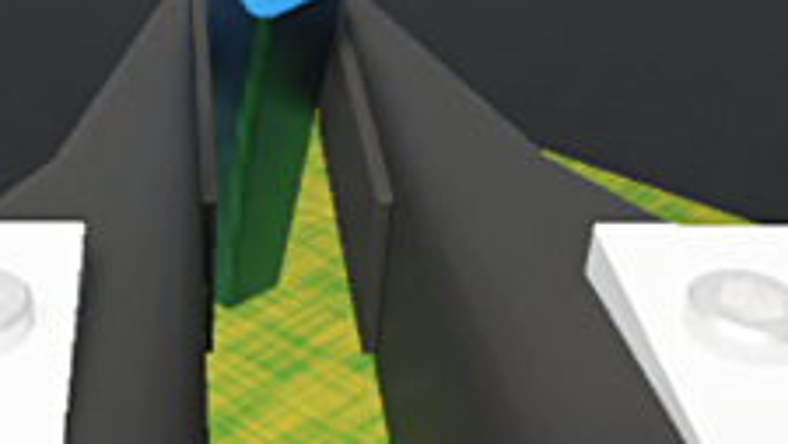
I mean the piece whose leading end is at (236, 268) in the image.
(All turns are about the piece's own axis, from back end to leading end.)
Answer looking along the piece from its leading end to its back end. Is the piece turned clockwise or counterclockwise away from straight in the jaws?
Clockwise
